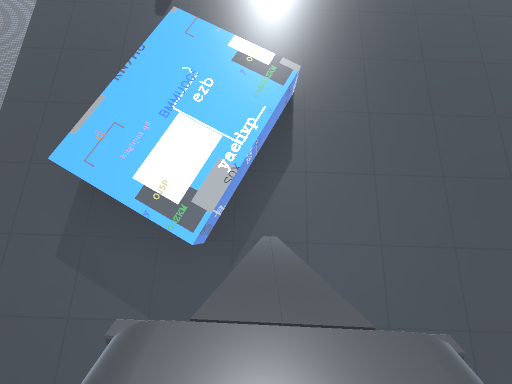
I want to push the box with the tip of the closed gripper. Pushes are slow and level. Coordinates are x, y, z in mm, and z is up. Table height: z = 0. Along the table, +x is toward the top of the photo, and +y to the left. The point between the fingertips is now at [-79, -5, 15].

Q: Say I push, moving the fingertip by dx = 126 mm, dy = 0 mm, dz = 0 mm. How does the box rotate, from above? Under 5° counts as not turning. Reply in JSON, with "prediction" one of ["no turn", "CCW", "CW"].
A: {"prediction": "CCW"}

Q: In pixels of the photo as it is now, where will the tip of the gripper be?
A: [267, 72]

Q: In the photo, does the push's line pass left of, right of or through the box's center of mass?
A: Right of it
